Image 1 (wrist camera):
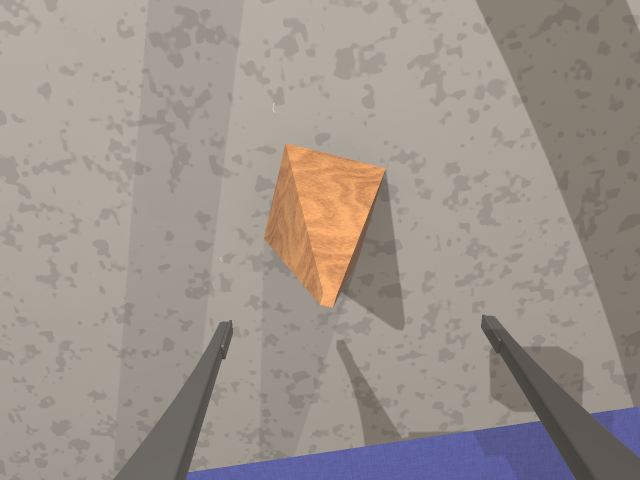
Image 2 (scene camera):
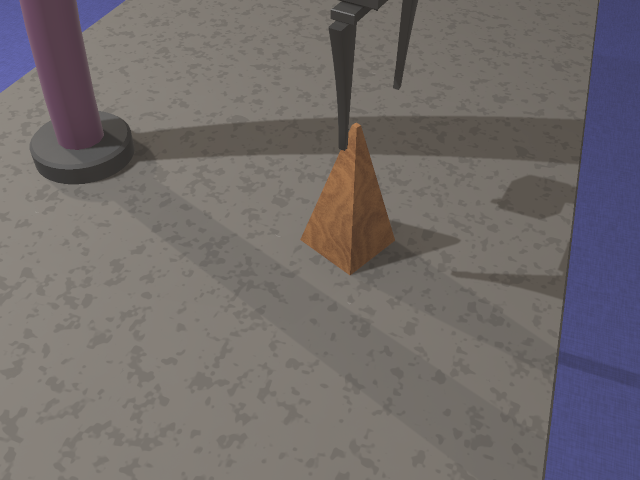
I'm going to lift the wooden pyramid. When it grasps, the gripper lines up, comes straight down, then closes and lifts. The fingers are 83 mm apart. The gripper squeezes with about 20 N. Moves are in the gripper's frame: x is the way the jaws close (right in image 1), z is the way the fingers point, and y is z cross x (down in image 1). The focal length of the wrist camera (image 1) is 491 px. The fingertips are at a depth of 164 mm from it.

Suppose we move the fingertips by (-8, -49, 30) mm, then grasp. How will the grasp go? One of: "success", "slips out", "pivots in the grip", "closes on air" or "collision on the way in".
closes on air

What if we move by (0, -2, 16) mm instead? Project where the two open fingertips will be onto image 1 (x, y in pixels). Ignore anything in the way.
(239, 299) and (468, 294)

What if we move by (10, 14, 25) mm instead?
(270, 323) and (482, 318)
